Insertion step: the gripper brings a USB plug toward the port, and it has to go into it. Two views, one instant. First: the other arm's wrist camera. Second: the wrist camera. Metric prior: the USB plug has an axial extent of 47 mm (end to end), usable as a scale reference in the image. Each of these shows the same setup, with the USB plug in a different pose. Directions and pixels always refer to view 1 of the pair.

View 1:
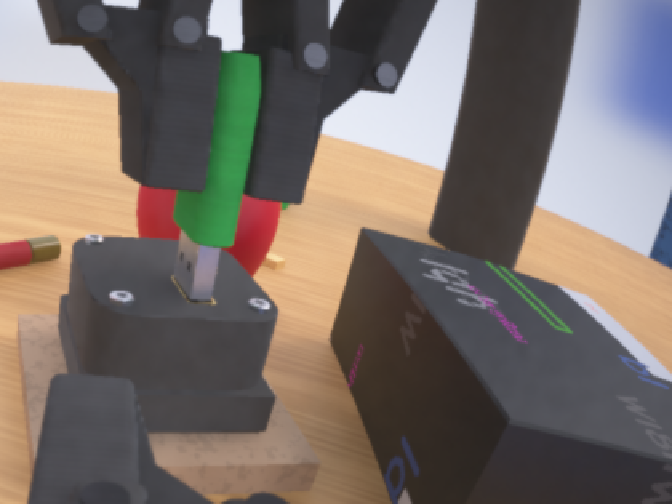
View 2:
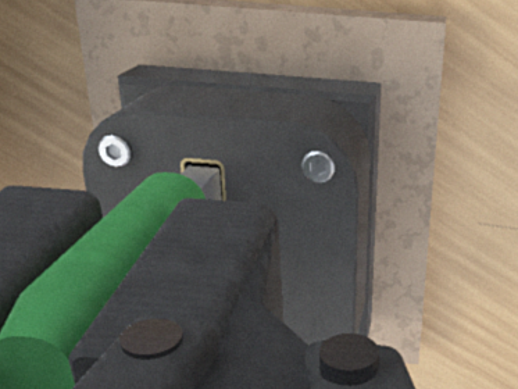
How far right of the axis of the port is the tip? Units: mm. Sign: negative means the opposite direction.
-0.3
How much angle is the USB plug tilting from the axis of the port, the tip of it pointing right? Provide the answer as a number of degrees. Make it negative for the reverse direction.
0.1
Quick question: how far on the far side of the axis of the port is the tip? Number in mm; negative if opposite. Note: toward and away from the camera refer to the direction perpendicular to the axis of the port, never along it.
0.1

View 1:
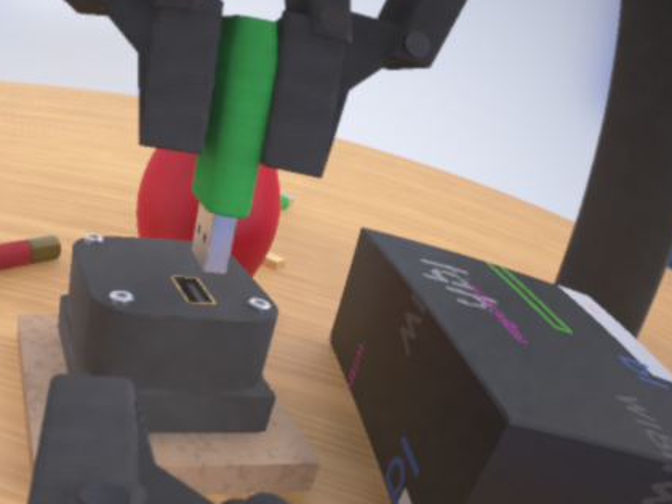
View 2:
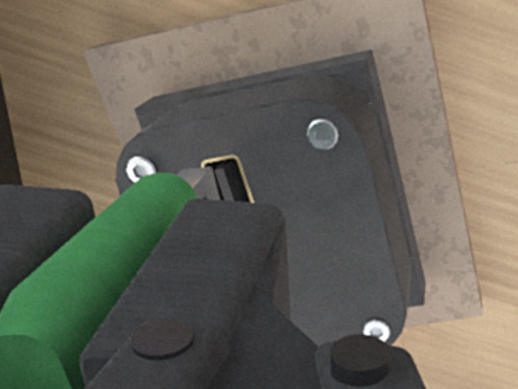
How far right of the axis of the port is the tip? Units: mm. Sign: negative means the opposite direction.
2.0
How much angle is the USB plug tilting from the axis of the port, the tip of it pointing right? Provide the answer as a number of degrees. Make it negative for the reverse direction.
0.0
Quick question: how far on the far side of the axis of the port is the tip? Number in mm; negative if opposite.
-1.1

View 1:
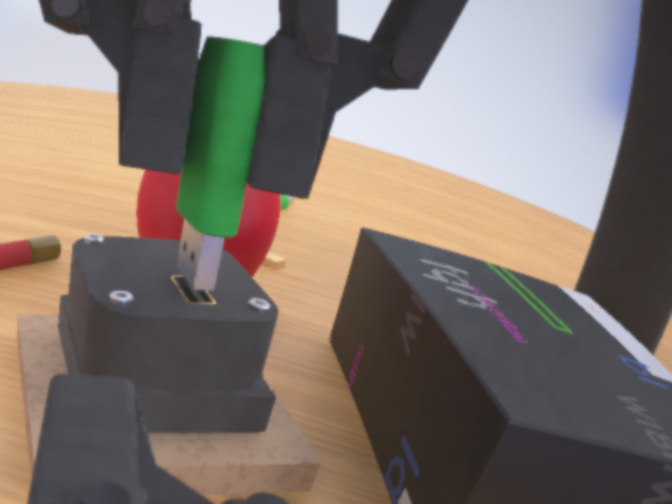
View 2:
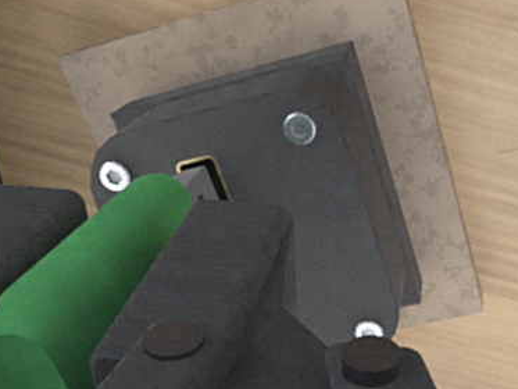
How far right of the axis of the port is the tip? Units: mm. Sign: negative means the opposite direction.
0.0
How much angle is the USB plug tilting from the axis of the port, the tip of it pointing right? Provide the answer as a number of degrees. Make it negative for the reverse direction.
0.0
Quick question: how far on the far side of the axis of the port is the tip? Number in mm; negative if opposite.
0.0

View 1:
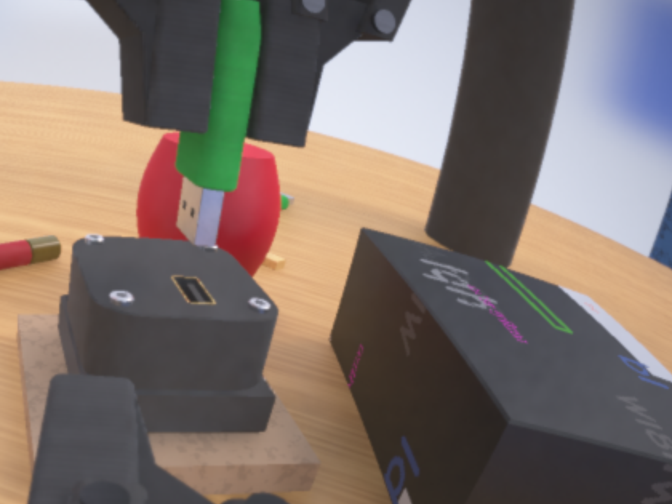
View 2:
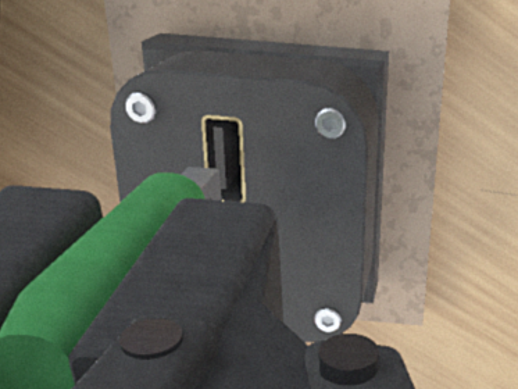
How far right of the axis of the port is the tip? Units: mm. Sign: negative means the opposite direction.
-1.4
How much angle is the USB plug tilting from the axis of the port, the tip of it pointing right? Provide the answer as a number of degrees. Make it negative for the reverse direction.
0.4
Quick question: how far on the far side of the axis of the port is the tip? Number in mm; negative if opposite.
3.4

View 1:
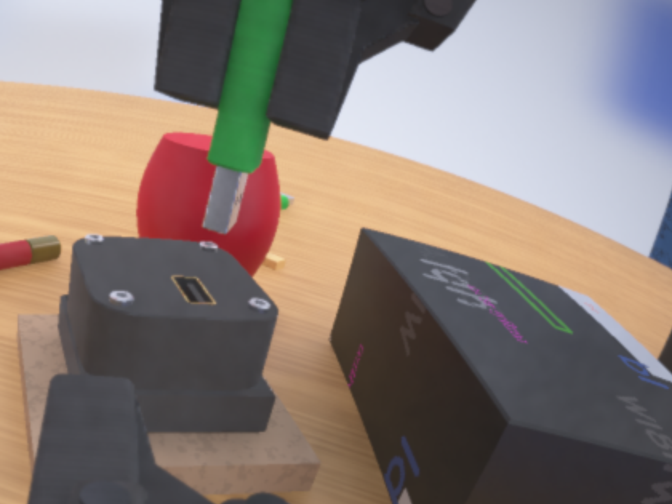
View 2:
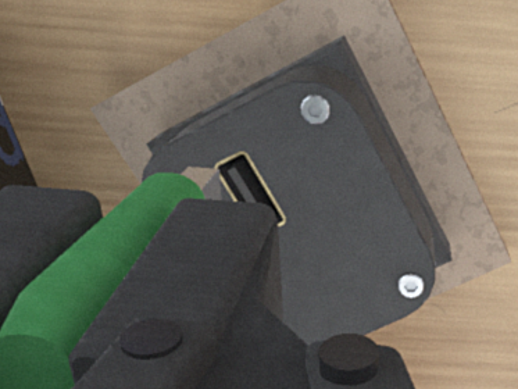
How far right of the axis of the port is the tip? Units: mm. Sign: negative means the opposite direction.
2.8
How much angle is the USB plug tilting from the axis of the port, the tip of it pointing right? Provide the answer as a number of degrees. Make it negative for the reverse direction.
-3.5
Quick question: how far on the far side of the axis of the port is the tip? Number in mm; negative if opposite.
-3.0

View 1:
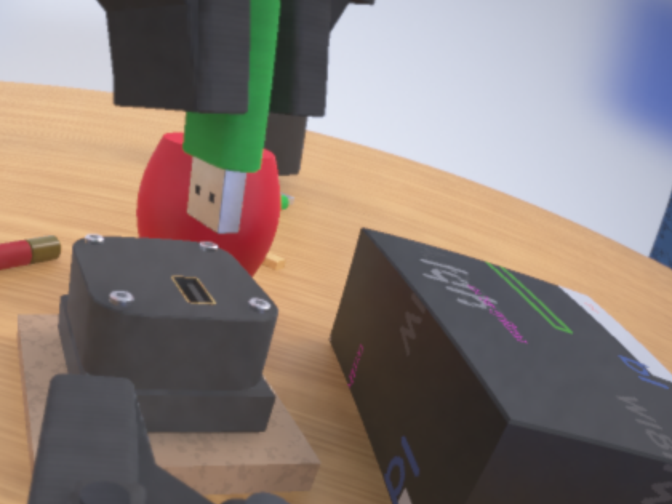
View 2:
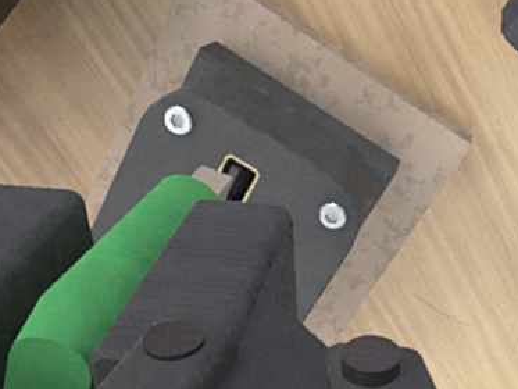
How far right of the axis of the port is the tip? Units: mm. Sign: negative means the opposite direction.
1.3
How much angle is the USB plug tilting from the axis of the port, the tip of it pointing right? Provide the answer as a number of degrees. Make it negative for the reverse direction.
2.7
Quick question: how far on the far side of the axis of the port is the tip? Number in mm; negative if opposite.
-4.3
